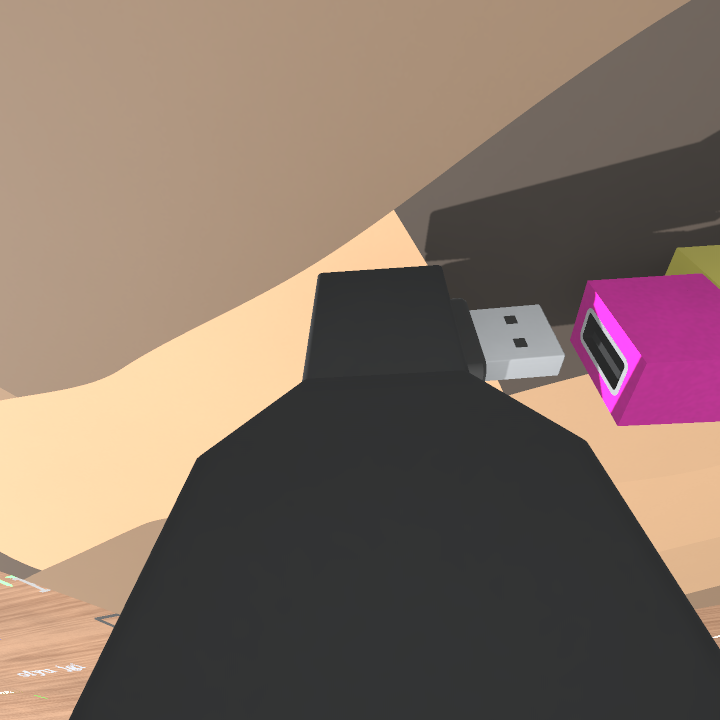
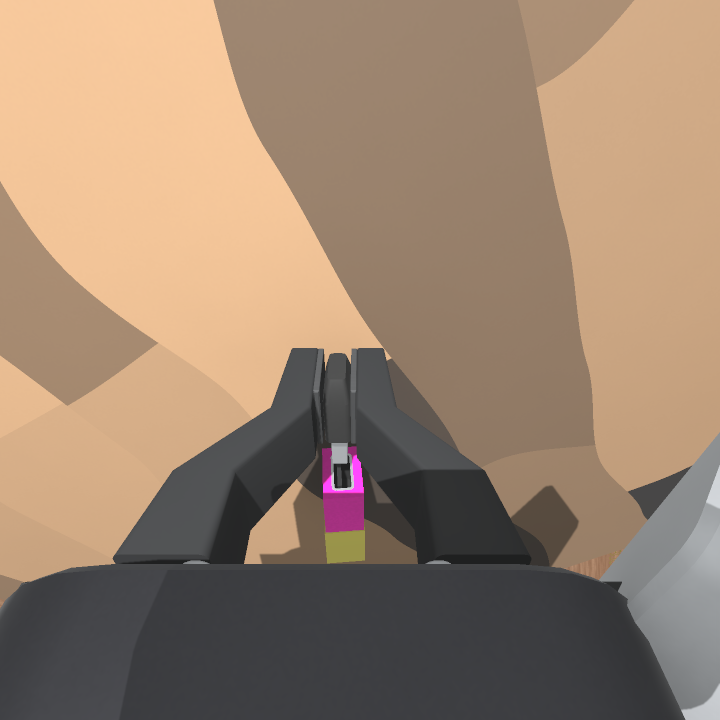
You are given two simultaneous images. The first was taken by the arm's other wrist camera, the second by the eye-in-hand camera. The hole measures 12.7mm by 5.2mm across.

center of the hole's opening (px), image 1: (601, 349)
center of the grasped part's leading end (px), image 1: (549, 338)
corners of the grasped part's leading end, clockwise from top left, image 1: (540, 303), (566, 355), (559, 376), (534, 324)
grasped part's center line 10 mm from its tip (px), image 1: (485, 343)
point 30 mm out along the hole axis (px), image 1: (402, 360)
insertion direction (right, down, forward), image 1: [1.00, -0.06, -0.06]
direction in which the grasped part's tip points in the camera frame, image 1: [1.00, -0.08, -0.03]
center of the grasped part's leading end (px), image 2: (340, 448)
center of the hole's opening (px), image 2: (342, 471)
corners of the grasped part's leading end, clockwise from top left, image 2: (334, 433), (348, 433), (347, 464), (332, 464)
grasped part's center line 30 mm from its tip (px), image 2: (337, 375)
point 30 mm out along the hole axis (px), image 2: (339, 400)
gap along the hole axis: 7 mm
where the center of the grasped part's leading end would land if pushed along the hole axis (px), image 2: (341, 462)
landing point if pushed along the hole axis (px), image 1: (592, 335)
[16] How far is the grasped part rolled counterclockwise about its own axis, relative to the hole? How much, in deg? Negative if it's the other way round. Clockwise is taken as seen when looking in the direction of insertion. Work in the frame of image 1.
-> -4.7
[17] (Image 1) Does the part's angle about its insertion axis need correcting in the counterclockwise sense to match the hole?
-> Yes.
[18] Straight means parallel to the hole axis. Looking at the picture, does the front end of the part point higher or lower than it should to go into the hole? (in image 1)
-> higher
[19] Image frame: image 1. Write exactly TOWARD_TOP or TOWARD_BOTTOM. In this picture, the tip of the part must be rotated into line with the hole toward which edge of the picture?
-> TOWARD_BOTTOM
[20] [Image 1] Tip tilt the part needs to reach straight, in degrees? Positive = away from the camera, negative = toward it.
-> -1.6°
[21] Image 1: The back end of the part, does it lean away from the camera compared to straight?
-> No
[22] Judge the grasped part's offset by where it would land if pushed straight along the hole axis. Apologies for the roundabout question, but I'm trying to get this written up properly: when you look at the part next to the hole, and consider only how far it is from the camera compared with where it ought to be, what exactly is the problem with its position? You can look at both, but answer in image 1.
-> It's too far from the camera
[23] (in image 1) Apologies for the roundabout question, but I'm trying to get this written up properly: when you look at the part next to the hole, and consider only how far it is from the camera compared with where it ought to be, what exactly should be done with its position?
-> Move it closer to the camera
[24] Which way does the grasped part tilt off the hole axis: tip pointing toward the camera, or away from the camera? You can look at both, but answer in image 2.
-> away
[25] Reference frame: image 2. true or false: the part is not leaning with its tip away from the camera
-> false
